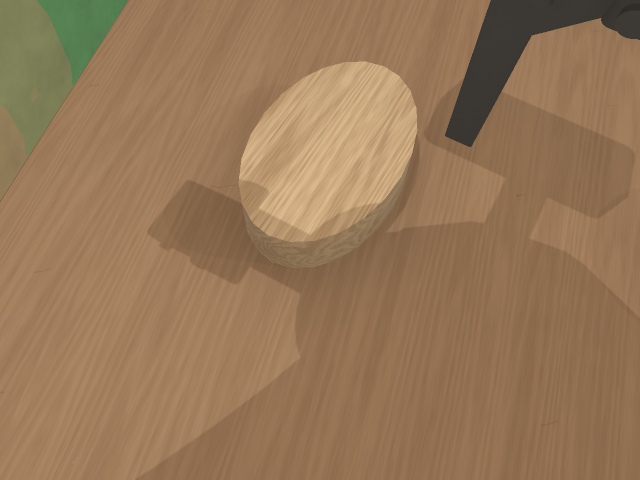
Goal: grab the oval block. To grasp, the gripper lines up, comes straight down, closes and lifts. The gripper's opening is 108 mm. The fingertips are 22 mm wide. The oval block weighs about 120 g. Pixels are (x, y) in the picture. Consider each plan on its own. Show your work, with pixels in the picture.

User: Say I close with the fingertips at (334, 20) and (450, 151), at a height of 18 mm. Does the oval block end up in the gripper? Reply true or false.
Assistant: Way in: clear.
The fingers overlap it by 11 mm from their tips.
They only catch its edge, so the first finger pushes it aside.
Answer: false

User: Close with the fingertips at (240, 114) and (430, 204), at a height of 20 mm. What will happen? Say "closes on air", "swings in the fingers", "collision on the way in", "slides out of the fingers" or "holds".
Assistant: Way in: clear.
The fingers overlap it by 9 mm from their tips.
Width at the pads: 75 mm
Once gripped, the pads press on it head-on.
Weight: about 120 g
Center of mass: (329, 160), 1 mm horizontally from the middle of where it's gripped
The pads can hold that.
Answer: holds

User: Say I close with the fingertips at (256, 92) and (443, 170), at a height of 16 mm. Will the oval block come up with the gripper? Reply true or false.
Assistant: Way in: clear.
The fingers overlap it by 13 mm from their tips.
Width at the pads: 73 mm
Once gripped, the pads press on it about 5° from head-on.
Weight: about 120 g
Center of mass: (329, 160), 20 mm horizontally from the middle of where it's gripped
The pads can hold that.
Answer: true

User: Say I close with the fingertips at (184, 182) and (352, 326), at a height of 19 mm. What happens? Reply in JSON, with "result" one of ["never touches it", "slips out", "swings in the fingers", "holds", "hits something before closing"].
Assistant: Way in: clear.
The fingers overlap it by 9 mm from their tips.
They meet a corner or a slope.
That's too steep for friction to hold.
Answer: {"result": "slips out"}

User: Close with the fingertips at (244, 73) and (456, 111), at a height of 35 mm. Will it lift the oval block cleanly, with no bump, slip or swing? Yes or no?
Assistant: Way in: clear.
Between the pads: nothing. They close 6 mm short of it.
Answer: No

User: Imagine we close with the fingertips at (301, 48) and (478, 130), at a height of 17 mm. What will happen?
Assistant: Way in: clear.
The fingers overlap it by 11 mm from their tips.
They meet a corner or a slope.
That's too steep for friction to hold.
Answer: It slips out as the fingers close.

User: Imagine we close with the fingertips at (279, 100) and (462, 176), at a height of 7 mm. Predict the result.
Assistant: Way in: clear.
The fingers overlap it by 22 mm from their tips.
Width at the pads: 70 mm
Once gripped, the pads press on it about 15° from head-on.
Weight: about 120 g
Center of mass: (329, 160), 28 mm horizontally from the middle of where it's gripped
The pads can hold that.
Answer: It's held firmly, and lifts cleanly.

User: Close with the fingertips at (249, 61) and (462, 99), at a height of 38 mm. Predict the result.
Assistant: Way in: clear.
Between the pads: nothing. They close 9 mm short of it.
Answer: The fingers miss it, and close on air.
